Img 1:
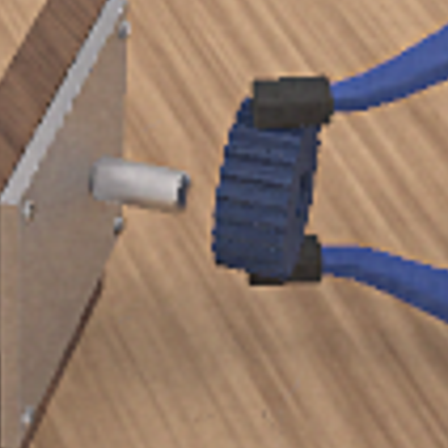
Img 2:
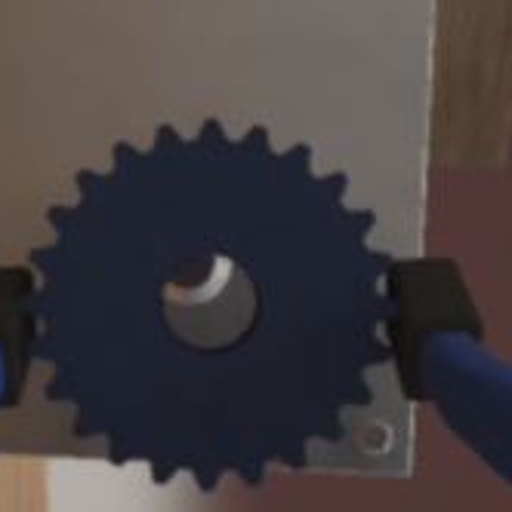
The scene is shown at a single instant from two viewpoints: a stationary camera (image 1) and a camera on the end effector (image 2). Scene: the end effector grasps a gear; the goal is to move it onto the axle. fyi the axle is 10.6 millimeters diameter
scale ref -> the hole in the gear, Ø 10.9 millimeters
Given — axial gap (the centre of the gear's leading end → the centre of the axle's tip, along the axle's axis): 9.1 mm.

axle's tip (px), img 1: (189, 194)
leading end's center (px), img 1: (232, 181)
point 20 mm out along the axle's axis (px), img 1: (272, 210)
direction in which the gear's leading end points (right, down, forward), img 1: [-0.96, -0.16, 0.24]
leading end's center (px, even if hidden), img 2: (209, 301)
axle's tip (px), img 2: (188, 262)
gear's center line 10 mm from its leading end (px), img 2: (209, 304)
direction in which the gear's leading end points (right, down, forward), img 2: [0.03, -0.01, 1.00]
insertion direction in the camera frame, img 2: [0.03, -0.01, 1.00]
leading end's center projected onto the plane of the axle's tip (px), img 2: (209, 299)
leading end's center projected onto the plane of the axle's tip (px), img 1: (195, 173)
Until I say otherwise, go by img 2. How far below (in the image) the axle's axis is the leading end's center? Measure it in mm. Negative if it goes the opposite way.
+4.7
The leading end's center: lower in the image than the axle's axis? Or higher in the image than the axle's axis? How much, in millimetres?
4.7 mm lower
